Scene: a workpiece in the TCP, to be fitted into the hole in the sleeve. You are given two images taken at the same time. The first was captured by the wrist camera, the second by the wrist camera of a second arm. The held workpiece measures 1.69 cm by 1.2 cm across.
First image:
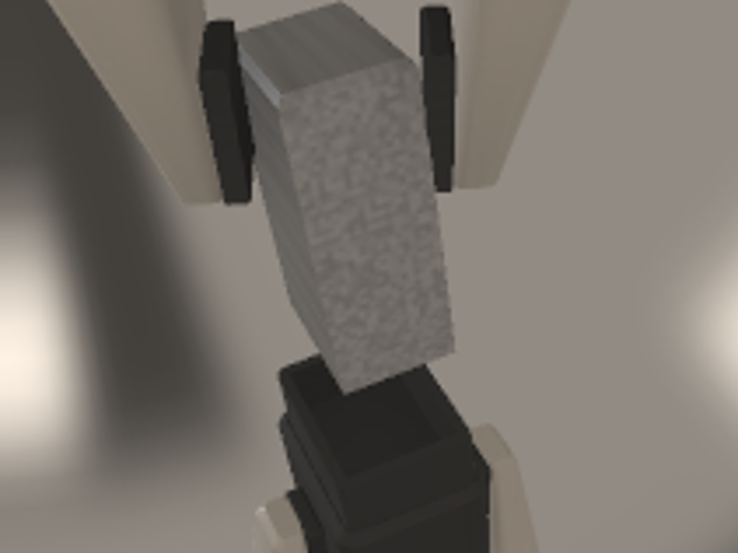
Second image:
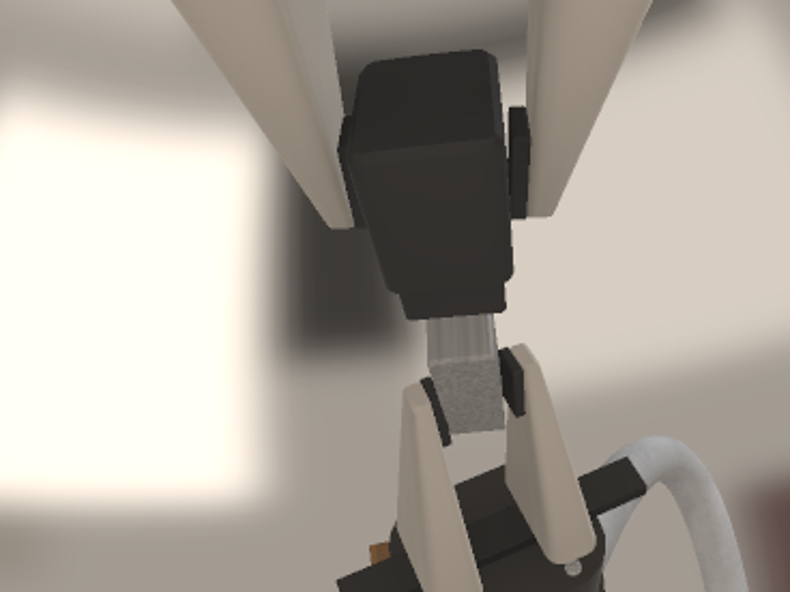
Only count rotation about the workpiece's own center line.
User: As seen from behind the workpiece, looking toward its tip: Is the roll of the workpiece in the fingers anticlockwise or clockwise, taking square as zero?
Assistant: anticlockwise

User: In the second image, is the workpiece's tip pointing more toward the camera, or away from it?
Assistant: toward

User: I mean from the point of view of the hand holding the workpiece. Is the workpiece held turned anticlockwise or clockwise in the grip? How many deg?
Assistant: 21 degrees anticlockwise
